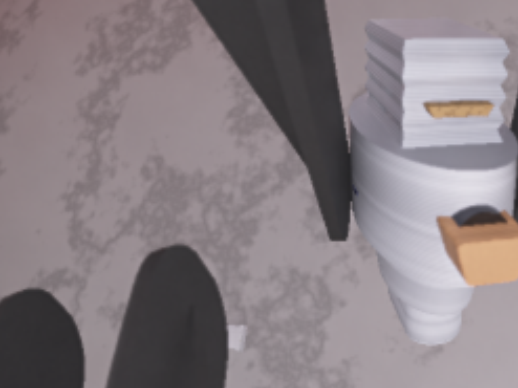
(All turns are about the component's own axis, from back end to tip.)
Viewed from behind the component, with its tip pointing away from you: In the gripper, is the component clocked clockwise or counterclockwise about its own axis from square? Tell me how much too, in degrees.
Counterclockwise, 17 degrees

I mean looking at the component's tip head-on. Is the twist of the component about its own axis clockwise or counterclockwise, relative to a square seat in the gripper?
Clockwise

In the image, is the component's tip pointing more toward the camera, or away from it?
Away

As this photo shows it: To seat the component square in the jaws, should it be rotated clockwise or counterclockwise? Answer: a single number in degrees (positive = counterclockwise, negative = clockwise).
-17
